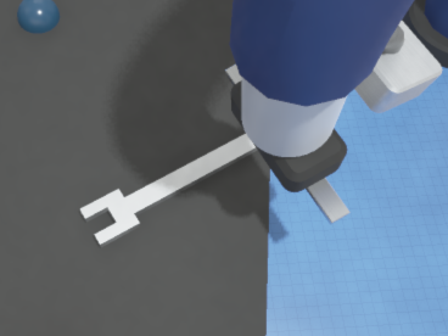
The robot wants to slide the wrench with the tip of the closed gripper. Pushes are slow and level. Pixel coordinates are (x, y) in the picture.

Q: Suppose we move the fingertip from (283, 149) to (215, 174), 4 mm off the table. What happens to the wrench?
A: It slides along with almost no turn.
